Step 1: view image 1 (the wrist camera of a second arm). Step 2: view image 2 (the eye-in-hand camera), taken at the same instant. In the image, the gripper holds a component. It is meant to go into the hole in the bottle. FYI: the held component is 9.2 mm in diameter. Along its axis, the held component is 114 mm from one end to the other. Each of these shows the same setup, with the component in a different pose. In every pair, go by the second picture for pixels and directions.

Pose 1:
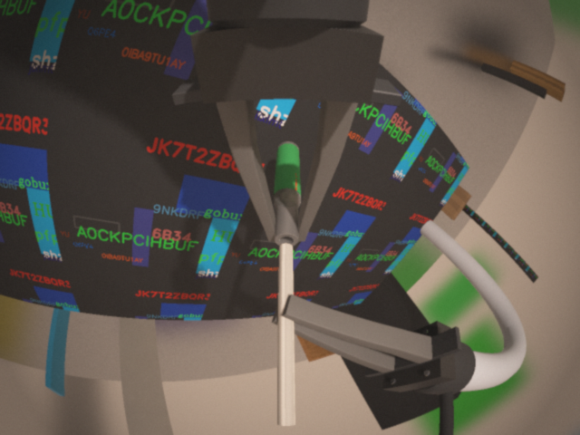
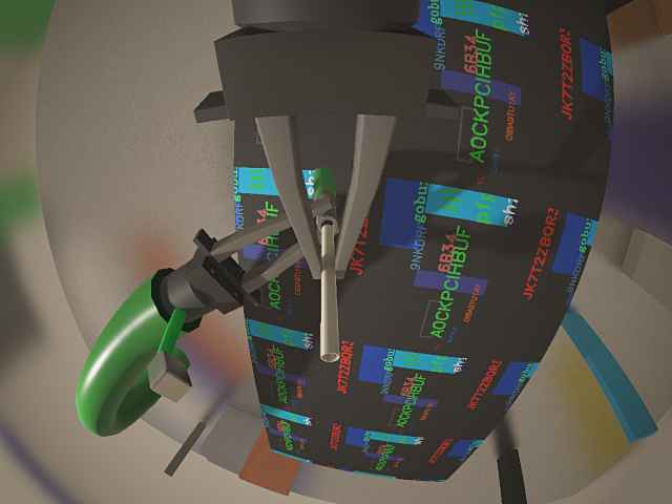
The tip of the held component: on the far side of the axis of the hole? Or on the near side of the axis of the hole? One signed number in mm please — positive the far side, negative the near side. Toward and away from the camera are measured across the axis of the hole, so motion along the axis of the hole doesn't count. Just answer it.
0

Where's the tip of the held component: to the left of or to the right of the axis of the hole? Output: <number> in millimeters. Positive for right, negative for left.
0

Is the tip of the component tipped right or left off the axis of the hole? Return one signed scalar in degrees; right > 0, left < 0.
2

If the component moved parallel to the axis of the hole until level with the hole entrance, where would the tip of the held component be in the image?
[327, 225]

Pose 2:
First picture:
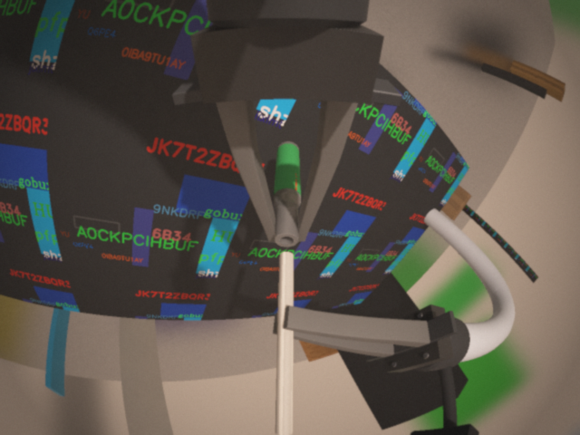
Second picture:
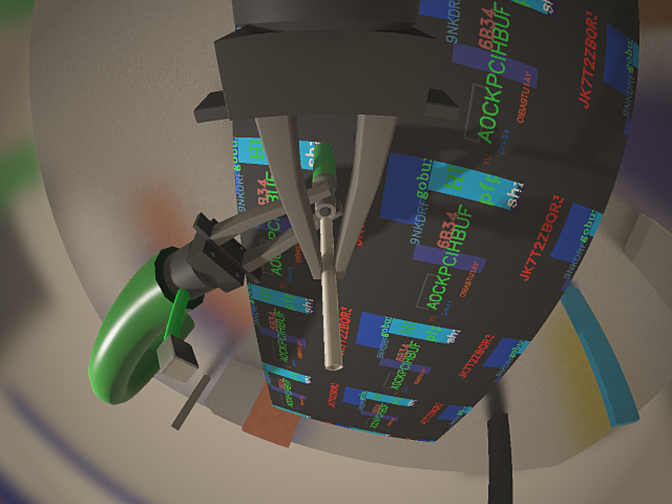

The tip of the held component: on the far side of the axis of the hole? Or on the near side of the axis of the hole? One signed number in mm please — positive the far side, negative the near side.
0

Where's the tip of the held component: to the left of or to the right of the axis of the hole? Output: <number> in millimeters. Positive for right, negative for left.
0

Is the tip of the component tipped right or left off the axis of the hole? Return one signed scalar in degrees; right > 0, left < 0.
0

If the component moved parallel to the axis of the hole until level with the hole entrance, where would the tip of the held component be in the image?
[325, 211]
